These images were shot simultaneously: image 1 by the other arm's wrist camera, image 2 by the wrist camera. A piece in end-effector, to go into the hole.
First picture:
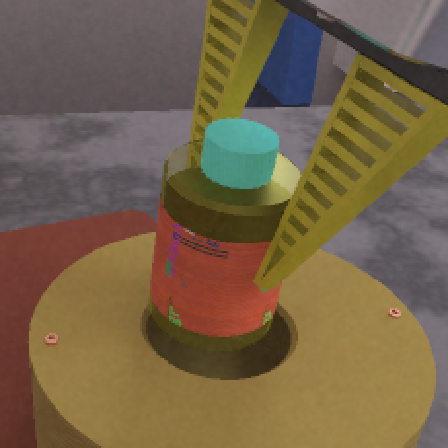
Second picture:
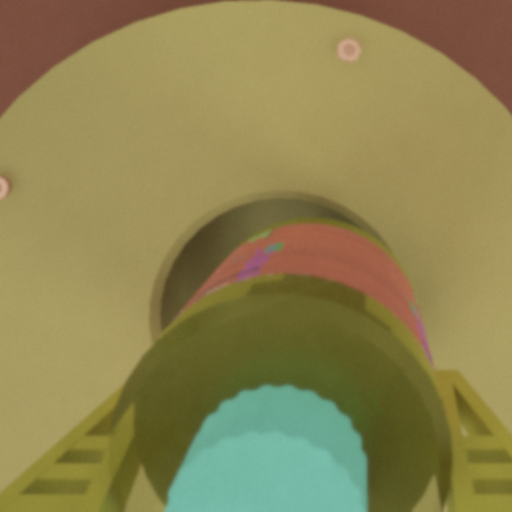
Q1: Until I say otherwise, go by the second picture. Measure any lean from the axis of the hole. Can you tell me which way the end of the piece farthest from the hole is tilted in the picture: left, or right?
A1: Left

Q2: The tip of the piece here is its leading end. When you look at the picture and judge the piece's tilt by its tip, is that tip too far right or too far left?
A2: The tip is too far right.

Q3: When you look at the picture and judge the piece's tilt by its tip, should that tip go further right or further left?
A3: The tip should go further left.

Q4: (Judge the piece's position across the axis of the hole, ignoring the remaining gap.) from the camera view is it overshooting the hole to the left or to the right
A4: to the right

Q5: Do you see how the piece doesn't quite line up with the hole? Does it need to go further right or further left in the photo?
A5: It needs to go further left.
